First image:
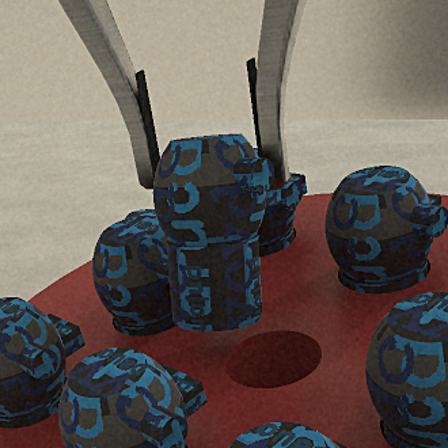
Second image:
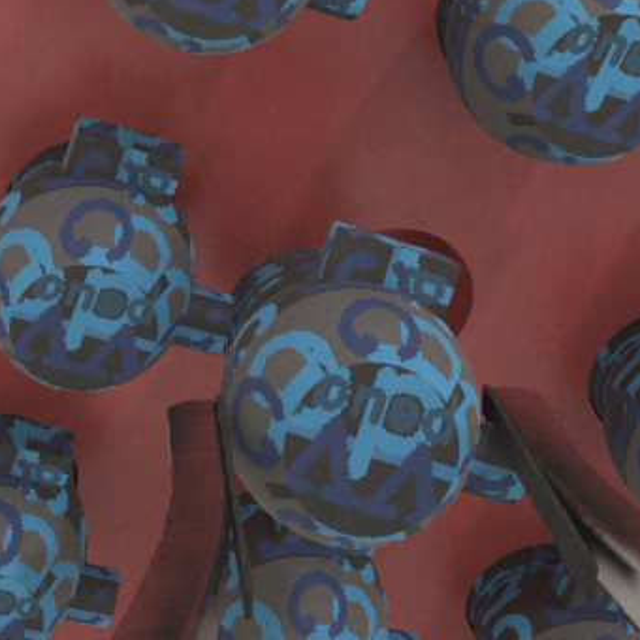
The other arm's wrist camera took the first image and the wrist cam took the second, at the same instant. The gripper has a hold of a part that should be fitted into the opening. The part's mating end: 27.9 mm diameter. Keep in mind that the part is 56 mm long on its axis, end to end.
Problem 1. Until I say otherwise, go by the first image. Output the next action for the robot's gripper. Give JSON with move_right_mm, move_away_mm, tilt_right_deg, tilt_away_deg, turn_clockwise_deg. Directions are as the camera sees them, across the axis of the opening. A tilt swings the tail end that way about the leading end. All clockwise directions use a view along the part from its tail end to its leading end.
{"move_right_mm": 14.1, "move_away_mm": -10.9, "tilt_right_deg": -9, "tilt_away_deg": -17, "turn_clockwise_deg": 0}
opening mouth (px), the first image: (272, 358)
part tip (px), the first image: (217, 319)
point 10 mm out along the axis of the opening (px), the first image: (267, 331)
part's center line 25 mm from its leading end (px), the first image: (212, 240)
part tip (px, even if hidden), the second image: (304, 328)
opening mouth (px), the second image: (392, 301)
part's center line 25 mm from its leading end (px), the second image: (328, 372)
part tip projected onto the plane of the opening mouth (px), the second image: (294, 293)
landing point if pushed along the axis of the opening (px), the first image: (223, 347)

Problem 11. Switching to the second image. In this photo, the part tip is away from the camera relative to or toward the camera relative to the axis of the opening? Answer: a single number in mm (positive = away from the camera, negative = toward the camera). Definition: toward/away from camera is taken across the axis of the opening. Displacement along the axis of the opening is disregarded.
-8

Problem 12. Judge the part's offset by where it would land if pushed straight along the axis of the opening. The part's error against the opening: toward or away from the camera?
Toward

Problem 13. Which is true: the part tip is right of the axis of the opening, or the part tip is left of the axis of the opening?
left

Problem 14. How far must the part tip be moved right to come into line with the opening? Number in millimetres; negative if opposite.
16
